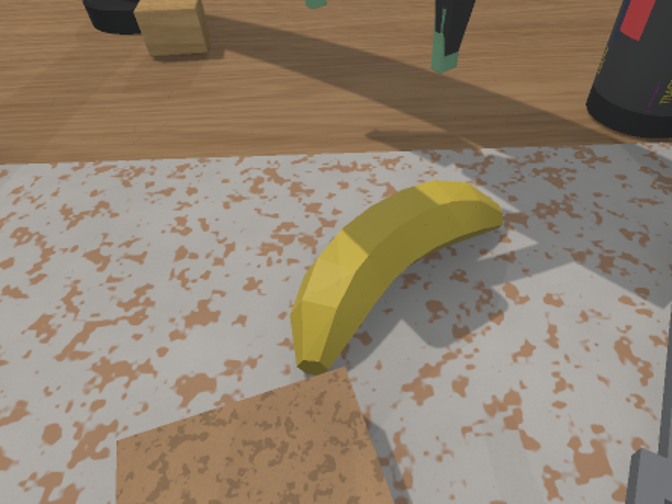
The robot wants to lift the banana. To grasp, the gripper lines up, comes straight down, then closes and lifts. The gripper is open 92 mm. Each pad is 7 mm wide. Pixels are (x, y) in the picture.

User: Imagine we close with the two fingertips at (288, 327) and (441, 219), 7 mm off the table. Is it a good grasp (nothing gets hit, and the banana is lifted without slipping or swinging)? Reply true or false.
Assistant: false
